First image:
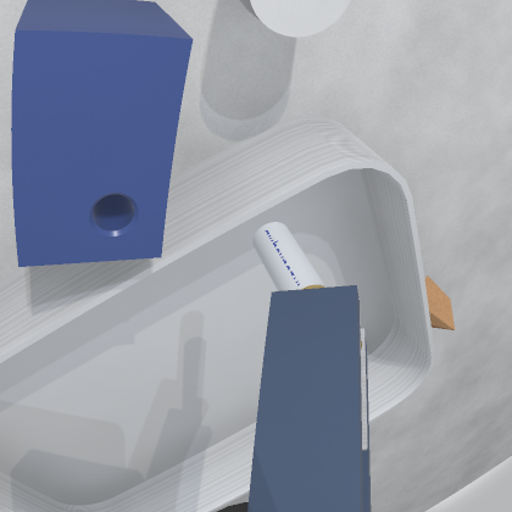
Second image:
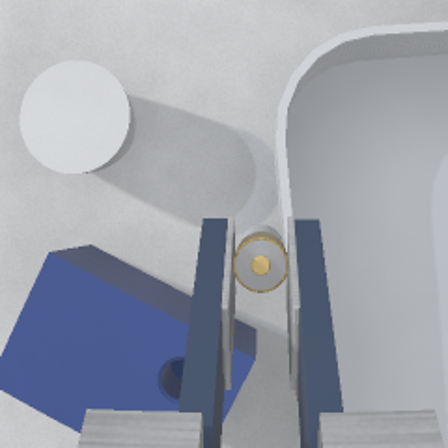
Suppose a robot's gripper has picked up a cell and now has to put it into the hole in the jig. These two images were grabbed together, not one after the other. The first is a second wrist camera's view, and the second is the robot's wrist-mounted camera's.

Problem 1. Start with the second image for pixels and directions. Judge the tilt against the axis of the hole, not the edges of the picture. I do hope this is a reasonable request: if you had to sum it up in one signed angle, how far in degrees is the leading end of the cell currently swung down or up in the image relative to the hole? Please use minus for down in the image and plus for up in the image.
+2°

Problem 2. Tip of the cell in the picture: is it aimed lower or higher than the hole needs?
higher

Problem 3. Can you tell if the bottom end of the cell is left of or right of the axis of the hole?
right

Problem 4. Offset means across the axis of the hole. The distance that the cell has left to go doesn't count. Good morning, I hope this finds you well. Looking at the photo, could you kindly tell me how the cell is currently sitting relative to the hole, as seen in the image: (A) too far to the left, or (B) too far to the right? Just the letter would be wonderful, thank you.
B

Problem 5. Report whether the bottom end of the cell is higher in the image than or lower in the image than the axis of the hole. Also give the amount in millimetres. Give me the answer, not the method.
35.7 mm higher

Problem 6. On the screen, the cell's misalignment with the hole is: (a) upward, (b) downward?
(a) upward
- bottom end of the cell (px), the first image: [270, 237]
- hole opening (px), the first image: [114, 215]
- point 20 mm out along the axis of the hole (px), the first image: [126, 261]
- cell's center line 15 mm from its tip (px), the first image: [290, 271]
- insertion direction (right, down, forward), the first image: [-0.47, -0.57, 0.67]
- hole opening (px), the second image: [182, 380]
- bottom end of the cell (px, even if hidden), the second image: [261, 246]
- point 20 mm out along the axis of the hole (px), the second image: [173, 398]
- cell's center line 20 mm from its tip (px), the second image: [261, 253]
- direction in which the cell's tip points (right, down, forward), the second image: [-0.02, -0.01, 1.00]
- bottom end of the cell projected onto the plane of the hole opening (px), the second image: [261, 244]
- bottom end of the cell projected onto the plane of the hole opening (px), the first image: [257, 217]
